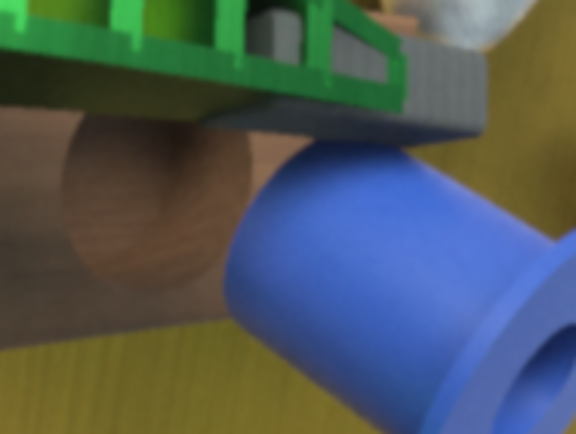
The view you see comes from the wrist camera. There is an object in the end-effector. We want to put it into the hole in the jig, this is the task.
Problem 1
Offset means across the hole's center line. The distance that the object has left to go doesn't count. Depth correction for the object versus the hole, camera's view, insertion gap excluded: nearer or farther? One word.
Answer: nearer
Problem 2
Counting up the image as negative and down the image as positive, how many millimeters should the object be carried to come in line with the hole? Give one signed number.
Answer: -1.8 mm
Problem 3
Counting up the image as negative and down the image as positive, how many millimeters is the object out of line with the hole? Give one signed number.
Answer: +1.8 mm
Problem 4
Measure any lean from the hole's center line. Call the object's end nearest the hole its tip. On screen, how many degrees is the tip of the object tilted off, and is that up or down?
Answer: 17°, up
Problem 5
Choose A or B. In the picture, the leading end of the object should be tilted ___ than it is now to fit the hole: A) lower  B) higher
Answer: A
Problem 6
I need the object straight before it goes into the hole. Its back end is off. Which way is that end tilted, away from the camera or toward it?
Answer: Away from the camera.
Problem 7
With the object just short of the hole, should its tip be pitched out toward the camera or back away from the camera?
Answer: Back away from the camera
